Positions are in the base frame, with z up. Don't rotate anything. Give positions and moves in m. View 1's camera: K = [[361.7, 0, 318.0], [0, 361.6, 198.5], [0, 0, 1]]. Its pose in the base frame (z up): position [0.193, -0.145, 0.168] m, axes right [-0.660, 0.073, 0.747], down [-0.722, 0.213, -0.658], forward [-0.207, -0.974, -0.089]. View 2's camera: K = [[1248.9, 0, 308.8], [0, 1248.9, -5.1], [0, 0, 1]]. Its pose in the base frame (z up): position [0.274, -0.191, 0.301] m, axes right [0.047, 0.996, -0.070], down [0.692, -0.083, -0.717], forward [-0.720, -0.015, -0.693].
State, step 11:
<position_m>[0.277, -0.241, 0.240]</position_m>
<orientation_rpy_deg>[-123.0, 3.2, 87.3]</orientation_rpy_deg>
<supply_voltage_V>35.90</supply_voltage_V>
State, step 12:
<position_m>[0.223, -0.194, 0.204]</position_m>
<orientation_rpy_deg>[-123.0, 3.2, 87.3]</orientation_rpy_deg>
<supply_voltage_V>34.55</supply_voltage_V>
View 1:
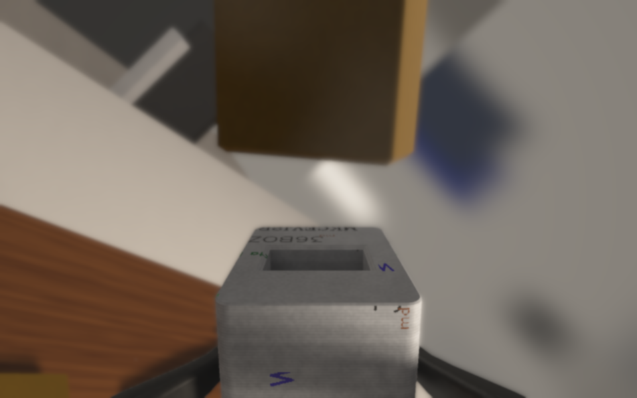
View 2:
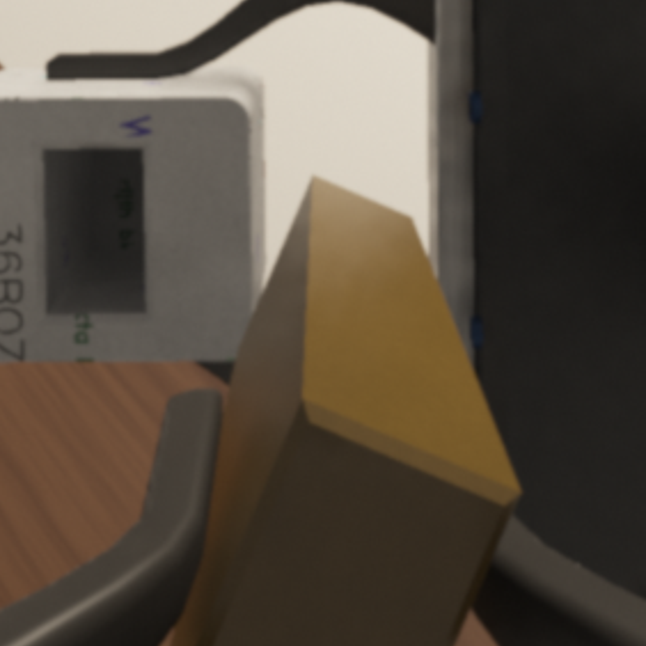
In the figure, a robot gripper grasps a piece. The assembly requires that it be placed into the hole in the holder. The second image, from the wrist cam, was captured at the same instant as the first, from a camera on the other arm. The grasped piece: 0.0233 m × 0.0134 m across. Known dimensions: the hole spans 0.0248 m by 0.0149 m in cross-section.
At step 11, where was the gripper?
[0.277, -0.241, 0.240]

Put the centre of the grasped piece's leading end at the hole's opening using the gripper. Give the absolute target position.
[0.201, -0.228, 0.187]

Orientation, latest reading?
[-123.0, 3.2, 87.3]
